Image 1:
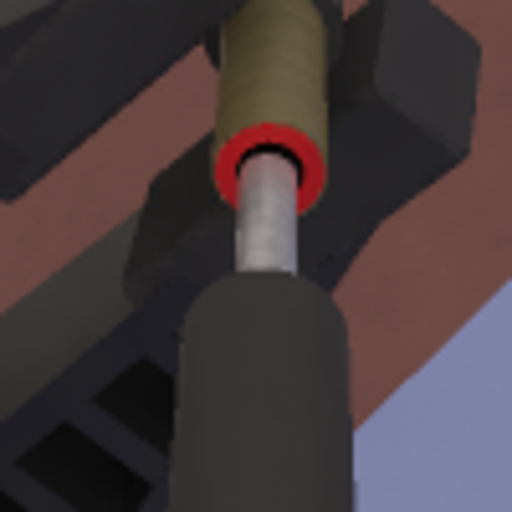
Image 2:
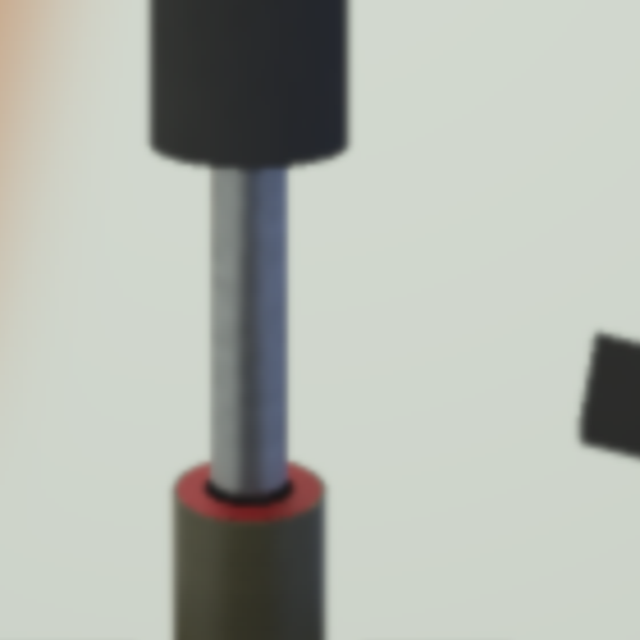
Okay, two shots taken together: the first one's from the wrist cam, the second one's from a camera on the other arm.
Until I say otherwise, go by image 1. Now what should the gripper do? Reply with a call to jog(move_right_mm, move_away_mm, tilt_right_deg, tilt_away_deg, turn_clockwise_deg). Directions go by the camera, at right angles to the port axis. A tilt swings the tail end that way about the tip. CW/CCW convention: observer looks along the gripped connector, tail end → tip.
jog(0.1, -0.1, 0, 0, 0)
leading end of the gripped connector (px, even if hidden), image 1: (268, 174)
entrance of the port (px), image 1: (270, 172)
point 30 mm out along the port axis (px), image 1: (263, 475)
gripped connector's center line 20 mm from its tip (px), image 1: (264, 362)
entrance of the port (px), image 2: (249, 488)
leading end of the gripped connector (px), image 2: (249, 487)
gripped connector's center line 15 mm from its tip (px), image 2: (249, 200)
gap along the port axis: 0.2 mm
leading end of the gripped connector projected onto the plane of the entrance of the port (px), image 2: (249, 489)
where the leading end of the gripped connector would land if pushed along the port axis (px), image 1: (268, 173)
